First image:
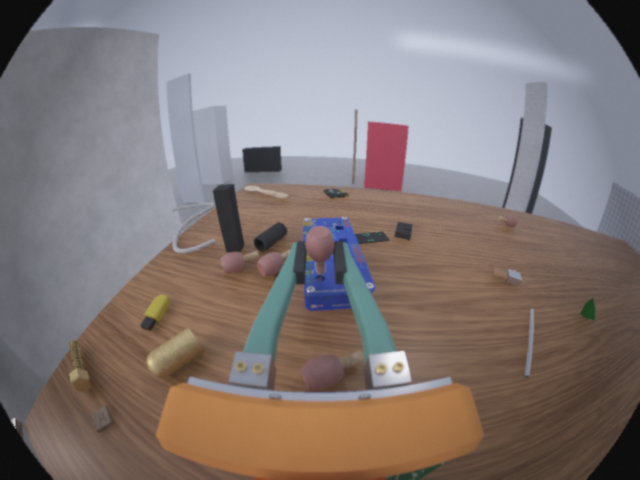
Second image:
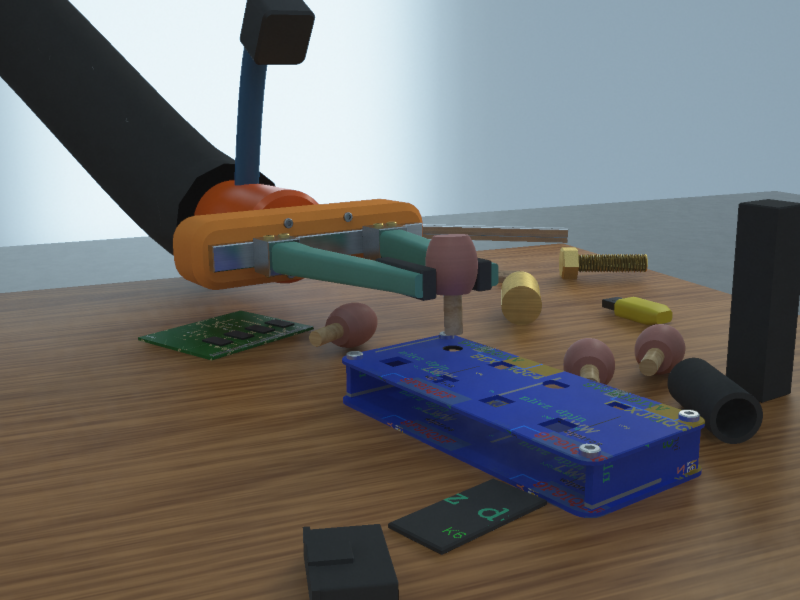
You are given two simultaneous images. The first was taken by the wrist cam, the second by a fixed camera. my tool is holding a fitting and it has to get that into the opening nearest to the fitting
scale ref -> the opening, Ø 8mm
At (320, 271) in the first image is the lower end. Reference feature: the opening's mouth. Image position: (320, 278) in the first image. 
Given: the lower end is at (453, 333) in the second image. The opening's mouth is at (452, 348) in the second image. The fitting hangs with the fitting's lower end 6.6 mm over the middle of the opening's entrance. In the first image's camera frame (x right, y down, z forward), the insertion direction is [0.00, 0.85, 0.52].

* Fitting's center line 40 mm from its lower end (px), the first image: (319, 232)
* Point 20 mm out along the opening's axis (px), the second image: (453, 301)
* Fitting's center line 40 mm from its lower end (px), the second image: (450, 237)
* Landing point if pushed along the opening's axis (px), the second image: (453, 349)
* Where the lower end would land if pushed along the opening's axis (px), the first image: (320, 277)
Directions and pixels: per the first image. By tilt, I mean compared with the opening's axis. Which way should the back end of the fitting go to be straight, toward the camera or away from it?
Away from the camera, by 6°.
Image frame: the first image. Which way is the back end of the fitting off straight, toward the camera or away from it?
Toward the camera, by 6°.
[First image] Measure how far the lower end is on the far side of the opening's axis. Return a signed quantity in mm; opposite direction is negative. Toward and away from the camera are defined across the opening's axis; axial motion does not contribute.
1
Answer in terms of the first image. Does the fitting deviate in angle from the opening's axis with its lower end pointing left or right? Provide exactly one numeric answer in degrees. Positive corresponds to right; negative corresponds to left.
1
